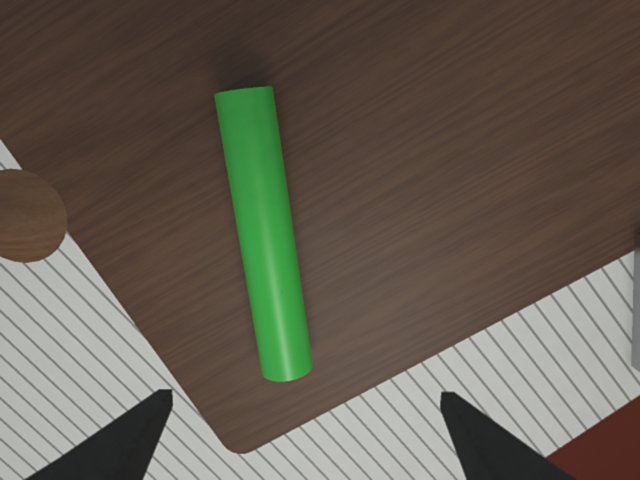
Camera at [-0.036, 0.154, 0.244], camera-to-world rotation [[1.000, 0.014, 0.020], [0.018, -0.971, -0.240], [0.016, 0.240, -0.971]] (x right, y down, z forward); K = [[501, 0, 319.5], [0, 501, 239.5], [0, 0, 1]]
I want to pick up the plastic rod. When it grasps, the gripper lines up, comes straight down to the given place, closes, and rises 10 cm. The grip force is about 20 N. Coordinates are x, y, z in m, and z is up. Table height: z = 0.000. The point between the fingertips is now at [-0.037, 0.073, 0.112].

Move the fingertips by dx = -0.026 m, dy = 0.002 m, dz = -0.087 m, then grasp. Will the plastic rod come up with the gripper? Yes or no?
No
